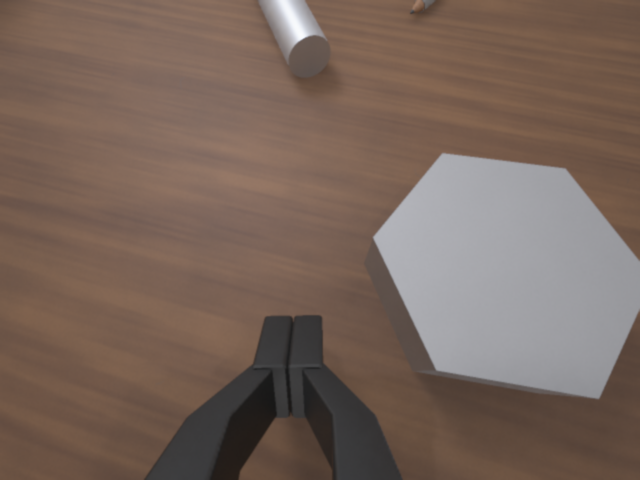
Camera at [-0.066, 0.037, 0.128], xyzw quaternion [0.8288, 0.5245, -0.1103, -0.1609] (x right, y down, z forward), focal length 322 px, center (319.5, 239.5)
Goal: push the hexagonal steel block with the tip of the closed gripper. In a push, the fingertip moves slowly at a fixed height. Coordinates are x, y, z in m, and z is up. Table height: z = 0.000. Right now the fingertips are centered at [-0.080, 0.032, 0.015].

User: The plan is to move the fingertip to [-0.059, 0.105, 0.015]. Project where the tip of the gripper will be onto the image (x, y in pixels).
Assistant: [510, 304]

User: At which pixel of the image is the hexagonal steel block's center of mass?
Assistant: [488, 269]

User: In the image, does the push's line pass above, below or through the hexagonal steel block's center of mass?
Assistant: Below it

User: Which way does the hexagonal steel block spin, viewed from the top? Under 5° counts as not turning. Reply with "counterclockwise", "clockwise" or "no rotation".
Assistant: counterclockwise
